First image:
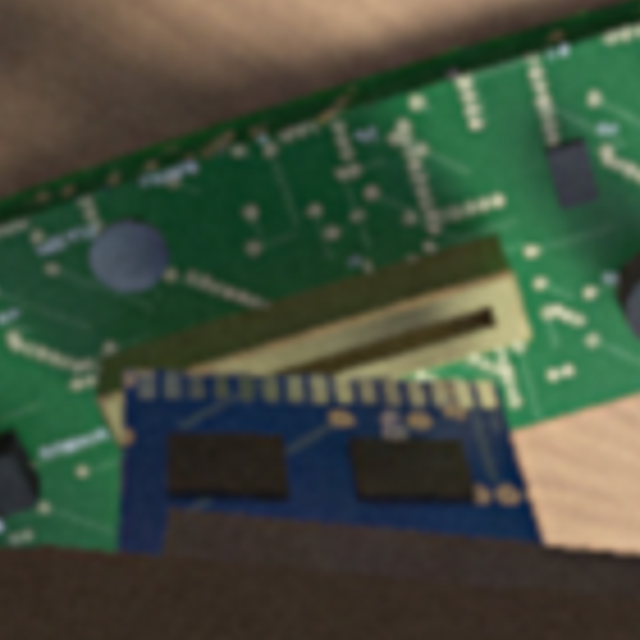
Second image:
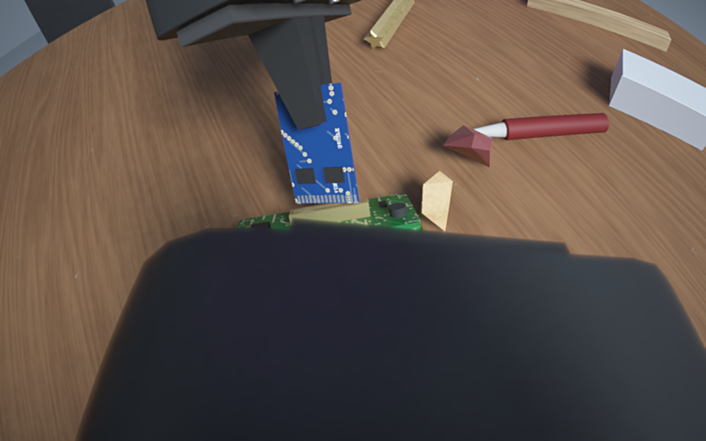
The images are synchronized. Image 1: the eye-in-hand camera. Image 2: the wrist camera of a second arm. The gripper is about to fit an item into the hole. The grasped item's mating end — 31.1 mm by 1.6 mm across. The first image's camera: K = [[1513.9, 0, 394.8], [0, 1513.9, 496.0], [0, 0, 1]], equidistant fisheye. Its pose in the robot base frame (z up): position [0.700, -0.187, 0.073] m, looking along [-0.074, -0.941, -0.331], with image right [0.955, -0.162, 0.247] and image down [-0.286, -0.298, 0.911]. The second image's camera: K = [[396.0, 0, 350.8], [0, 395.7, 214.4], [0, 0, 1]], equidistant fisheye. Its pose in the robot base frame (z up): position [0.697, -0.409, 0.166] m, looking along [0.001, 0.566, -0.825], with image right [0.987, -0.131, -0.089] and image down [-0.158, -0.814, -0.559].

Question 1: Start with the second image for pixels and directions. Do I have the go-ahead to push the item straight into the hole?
No. Turn the item 23° anticlockwise, as seen from its back end. Then slide it straight in.
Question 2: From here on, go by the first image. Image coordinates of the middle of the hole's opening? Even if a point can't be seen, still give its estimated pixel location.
[313, 370]
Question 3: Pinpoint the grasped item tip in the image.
[311, 382]
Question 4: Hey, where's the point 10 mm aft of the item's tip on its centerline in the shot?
[321, 453]
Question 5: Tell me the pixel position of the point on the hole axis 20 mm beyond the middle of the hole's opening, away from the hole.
[335, 520]
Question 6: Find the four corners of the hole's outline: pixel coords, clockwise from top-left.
[131, 416], [492, 304], [498, 326], [141, 436]
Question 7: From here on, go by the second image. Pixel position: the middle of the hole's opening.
[328, 205]
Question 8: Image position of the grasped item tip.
[326, 202]
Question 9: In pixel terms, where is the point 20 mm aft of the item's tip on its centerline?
[319, 161]
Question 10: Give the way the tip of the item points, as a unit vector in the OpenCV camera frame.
[0.15, 0.91, 0.40]
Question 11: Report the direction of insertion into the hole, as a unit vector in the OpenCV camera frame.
[0.14, 0.91, 0.40]
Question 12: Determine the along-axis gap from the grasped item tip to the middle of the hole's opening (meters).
0.0016
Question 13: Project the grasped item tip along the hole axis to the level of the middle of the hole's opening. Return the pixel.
[327, 205]
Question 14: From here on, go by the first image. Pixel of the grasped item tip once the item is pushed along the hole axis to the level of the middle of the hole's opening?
[309, 371]
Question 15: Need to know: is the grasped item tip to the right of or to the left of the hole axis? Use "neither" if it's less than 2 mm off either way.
neither
